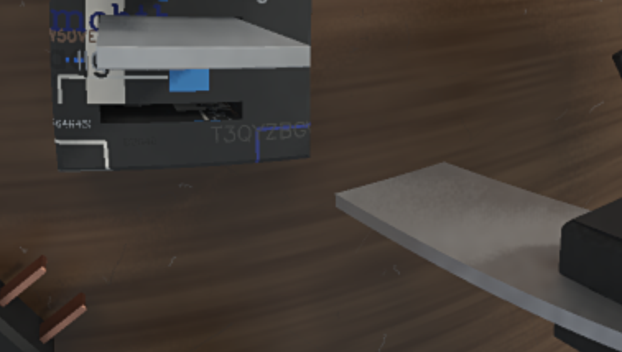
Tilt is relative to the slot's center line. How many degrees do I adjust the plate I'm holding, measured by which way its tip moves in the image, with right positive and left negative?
8.7°

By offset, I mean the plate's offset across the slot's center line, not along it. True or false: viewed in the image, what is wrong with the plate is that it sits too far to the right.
True

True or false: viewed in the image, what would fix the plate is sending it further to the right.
False

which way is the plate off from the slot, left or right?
right

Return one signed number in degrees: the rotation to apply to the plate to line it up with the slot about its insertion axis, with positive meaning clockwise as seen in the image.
3.0

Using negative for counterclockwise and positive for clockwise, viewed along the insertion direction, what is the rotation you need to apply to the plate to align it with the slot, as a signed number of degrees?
+3.0°

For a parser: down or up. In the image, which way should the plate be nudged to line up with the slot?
up

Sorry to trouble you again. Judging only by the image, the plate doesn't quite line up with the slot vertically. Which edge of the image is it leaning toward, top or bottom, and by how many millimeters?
Bottom, 15.2 mm
